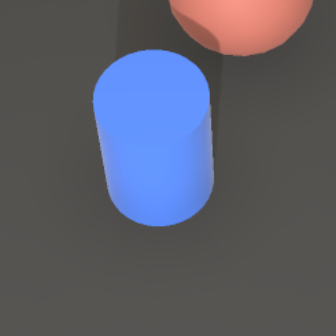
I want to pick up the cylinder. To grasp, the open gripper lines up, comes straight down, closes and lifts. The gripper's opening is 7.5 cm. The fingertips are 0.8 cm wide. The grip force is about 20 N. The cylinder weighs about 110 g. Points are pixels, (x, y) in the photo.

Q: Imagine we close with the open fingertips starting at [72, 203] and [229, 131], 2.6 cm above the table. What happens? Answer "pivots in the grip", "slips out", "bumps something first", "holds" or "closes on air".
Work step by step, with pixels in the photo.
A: Way in: clear.
The fingers overlap it by 4.0 cm from their tips.
Width at the pads: 4.7 cm
Once gripped, the pads press on it about 5° from head-on.
Weight: about 110 g
Center of mass: [156, 139], 0.8 cm horizontally from the middle of where it's gripped
The pads can hold that.
Answer: holds
